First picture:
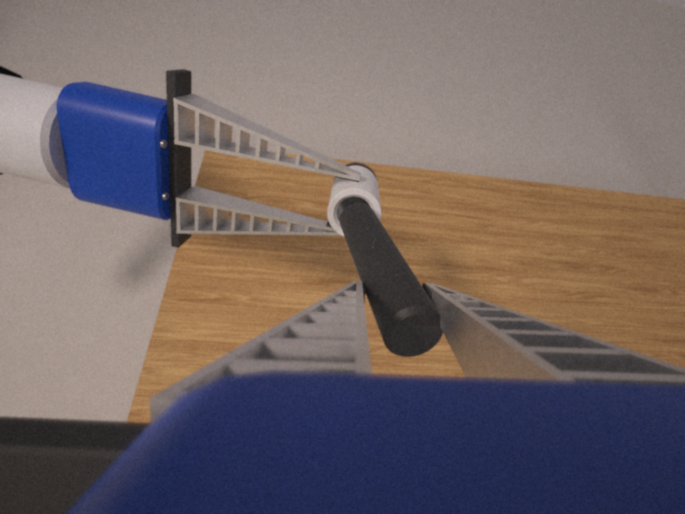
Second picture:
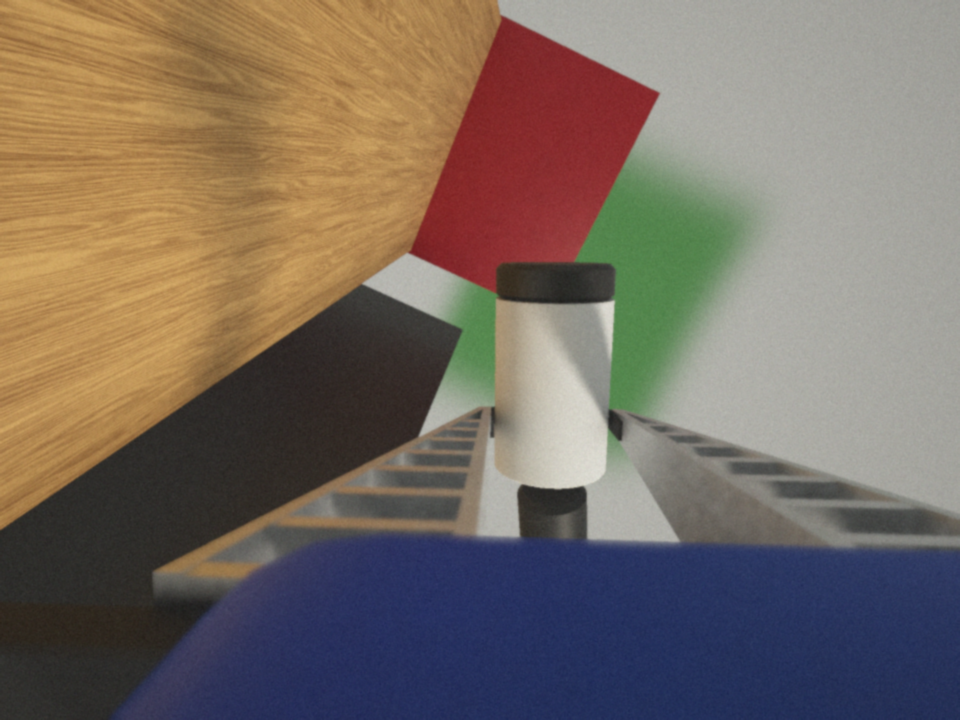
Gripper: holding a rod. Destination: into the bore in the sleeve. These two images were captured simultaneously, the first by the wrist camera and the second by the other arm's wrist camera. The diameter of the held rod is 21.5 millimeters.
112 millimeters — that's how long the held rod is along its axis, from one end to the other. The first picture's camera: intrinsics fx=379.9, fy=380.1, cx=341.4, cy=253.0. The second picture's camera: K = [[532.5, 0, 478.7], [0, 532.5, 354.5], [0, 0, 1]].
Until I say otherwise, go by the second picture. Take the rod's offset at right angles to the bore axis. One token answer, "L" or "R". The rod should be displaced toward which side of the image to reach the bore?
L
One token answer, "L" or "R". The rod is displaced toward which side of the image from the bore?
R
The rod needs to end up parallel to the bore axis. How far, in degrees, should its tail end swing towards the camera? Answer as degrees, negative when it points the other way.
+10
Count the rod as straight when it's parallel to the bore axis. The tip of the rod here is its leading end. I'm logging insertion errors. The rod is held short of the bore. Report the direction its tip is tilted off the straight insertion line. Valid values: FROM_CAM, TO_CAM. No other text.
TO_CAM
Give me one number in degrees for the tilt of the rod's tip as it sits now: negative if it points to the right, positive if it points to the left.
+3°
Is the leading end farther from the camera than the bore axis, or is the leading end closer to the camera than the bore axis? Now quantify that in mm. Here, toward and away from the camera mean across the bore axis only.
1.7 mm farther
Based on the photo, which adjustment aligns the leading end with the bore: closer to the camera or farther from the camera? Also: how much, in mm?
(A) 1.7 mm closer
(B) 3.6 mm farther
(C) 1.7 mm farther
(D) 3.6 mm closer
A
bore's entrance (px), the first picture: x=354, y=214
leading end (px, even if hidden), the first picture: x=356, y=218
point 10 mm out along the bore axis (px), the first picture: x=353, y=220
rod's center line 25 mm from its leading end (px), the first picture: x=365, y=234
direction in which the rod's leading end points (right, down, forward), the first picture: [-0.14, -0.43, 0.89]
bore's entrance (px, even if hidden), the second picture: x=549, y=464
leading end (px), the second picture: x=551, y=487
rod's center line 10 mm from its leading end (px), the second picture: x=552, y=514
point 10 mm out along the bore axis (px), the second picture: x=548, y=495
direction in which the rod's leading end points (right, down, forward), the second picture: [-0.08, -0.93, -0.36]
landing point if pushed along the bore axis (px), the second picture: x=552, y=462
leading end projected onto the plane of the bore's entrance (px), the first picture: x=357, y=213
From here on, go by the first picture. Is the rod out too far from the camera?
No
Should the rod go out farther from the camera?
Yes
